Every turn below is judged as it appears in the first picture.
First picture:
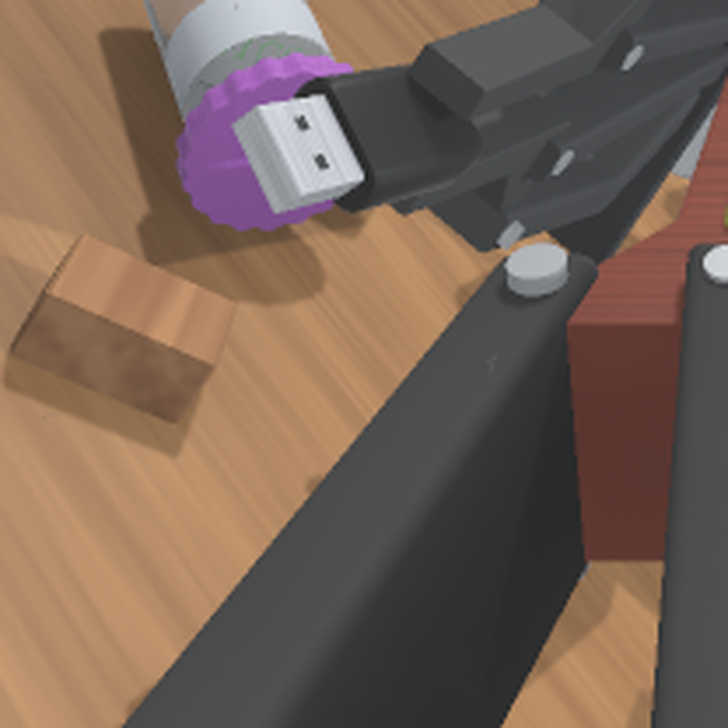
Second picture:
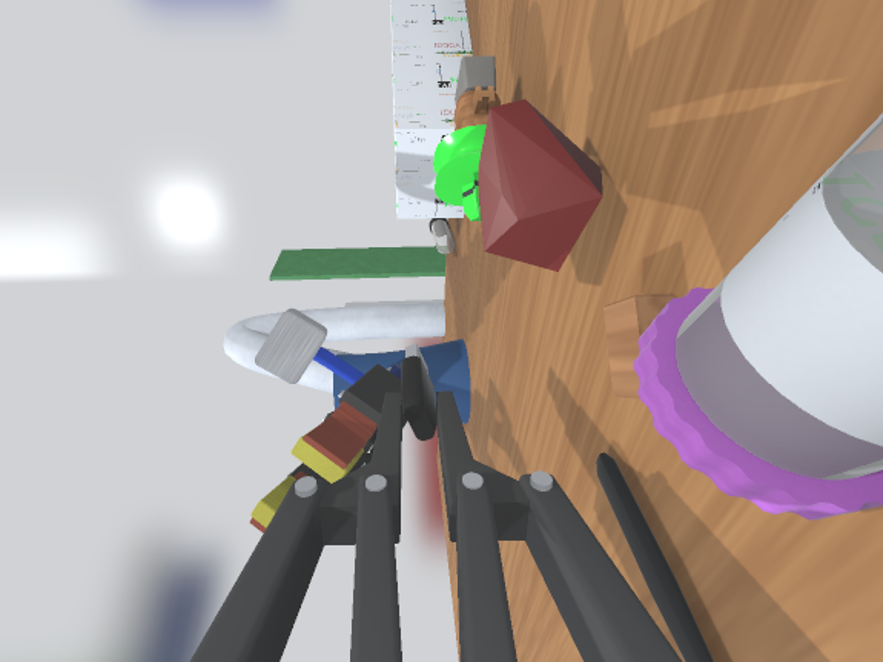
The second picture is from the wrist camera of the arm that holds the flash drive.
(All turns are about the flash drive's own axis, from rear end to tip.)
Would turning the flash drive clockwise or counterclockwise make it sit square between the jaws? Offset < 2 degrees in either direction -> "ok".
Counterclockwise

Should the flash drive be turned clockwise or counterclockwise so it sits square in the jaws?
Counterclockwise

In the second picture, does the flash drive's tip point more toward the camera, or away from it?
Away
